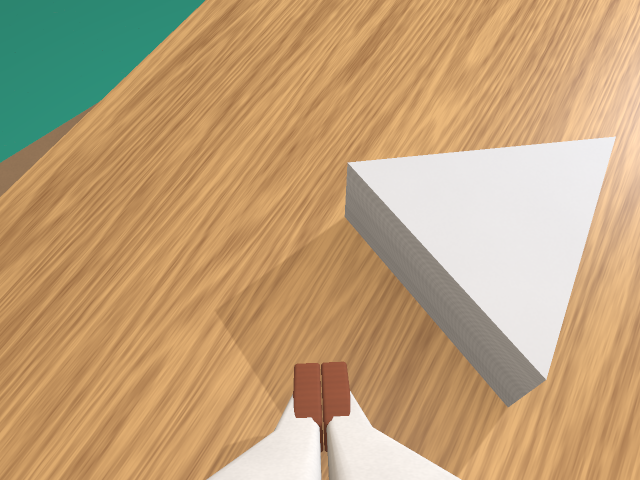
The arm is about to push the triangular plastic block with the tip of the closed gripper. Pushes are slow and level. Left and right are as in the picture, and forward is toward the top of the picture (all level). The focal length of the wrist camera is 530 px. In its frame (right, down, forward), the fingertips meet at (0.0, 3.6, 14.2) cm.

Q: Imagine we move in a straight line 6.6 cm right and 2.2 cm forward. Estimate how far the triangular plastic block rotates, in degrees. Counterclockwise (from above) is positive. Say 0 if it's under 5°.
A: 42
